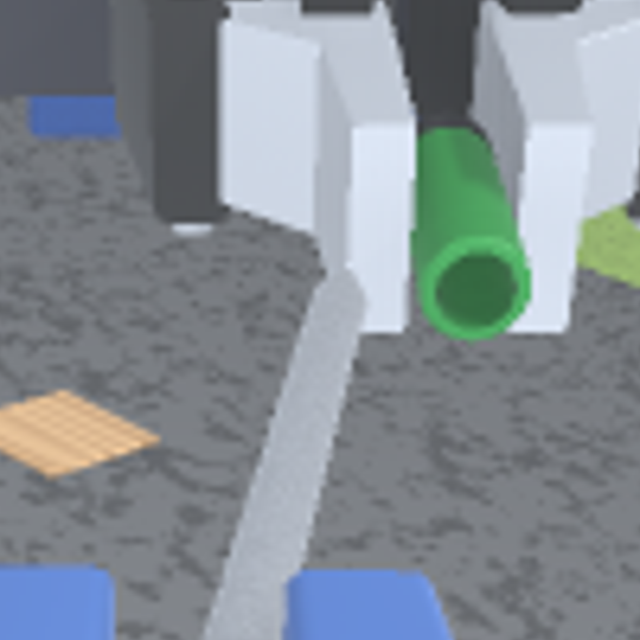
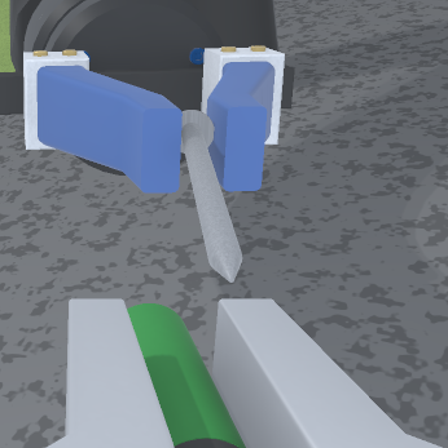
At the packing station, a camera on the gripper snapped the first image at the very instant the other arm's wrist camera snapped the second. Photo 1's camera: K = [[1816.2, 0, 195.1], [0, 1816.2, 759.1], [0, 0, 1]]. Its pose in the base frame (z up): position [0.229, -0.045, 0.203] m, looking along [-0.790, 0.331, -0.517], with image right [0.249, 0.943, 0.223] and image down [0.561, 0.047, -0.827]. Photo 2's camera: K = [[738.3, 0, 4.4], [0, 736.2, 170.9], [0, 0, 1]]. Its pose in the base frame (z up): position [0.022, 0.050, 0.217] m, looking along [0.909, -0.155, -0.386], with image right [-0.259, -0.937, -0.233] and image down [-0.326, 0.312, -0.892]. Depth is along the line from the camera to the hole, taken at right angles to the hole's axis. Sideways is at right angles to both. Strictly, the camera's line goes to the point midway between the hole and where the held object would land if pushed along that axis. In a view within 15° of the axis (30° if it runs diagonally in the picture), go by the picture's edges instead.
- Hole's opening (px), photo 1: x=476, y=291
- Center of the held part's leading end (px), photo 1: x=348, y=271
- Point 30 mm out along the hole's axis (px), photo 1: x=522, y=472
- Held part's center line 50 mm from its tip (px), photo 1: x=256, y=592
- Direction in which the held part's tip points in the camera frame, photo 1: [0.17, -0.59, 0.79]
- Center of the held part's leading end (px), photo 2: x=231, y=280
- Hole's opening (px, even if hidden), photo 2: x=146, y=338
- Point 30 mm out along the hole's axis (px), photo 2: x=111, y=244
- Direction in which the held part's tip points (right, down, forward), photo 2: [-0.16, 0.31, -0.94]
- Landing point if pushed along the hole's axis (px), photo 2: x=246, y=302
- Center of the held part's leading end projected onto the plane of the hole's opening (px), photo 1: x=344, y=239

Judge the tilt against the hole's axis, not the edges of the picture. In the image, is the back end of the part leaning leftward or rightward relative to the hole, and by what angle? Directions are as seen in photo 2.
Rightward, 10°

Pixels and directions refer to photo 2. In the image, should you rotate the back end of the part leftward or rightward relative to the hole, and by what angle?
Leftward, 10°

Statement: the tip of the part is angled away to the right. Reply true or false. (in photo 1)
true

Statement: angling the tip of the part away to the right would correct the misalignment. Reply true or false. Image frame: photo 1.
false
